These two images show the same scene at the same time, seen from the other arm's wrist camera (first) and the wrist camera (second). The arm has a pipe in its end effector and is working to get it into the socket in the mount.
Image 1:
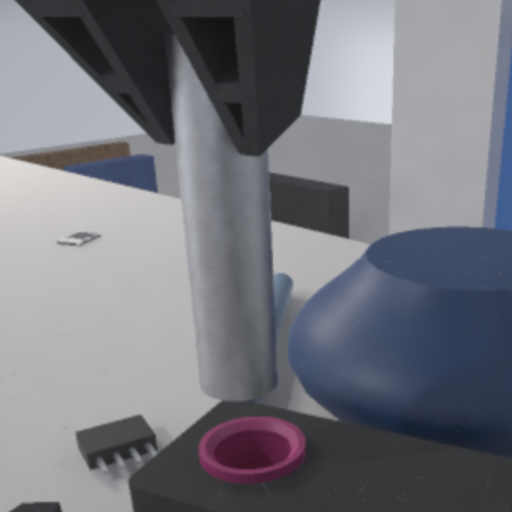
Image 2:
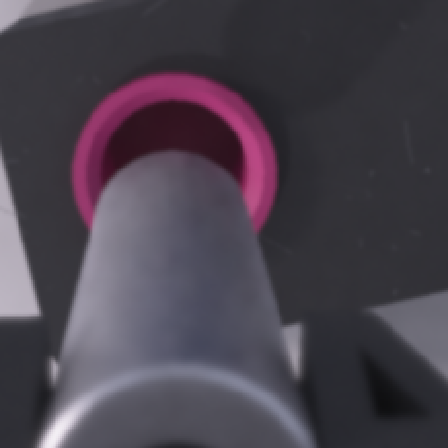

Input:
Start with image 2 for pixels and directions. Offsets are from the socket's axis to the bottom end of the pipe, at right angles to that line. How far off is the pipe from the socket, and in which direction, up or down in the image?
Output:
2.6 mm down
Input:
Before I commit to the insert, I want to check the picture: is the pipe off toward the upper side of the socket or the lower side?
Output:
It's off toward the lower side in the picture.
